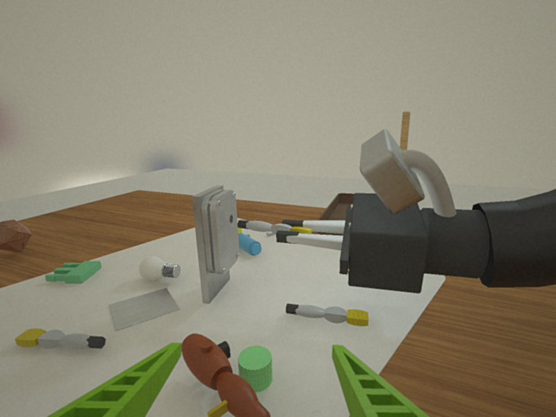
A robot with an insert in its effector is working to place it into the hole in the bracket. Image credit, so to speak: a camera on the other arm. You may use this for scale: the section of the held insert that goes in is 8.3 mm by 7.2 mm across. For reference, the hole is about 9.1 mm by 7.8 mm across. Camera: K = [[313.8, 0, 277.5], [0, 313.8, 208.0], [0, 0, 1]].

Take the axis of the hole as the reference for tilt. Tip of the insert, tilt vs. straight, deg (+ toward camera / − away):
-4°
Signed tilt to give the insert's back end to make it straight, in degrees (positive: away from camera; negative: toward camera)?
+4°
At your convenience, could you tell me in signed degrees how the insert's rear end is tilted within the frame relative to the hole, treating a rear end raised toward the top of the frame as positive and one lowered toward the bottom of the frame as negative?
-3°
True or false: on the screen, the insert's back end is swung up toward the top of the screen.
False
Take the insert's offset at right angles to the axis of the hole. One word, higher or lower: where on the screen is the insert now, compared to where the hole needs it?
lower
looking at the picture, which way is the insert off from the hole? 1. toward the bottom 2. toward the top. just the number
1
